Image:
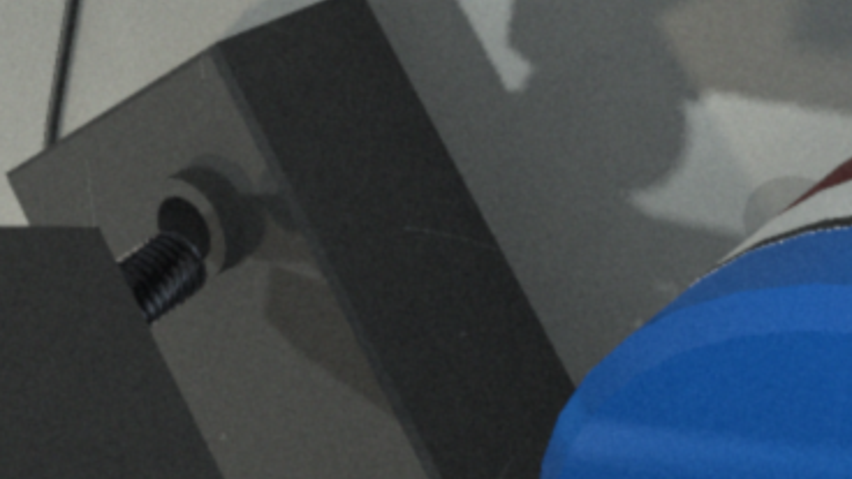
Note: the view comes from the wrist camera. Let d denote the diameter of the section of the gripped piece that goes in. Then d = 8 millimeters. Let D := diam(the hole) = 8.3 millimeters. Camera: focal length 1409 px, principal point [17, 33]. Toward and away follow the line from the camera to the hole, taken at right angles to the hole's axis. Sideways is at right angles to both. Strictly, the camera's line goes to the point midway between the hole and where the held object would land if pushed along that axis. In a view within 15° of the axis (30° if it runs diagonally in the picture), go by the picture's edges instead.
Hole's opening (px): [183, 230]
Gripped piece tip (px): [180, 260]
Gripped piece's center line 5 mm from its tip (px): [151, 281]
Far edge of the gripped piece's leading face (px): [160, 270]
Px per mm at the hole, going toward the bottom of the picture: 8.8
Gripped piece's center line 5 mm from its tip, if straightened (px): [149, 277]
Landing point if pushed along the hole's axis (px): [211, 244]
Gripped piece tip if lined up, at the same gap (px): [152, 246]
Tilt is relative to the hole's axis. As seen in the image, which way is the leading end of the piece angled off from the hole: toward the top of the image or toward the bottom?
top
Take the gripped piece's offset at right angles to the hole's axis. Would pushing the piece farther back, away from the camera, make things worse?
No
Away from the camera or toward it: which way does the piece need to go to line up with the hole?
away
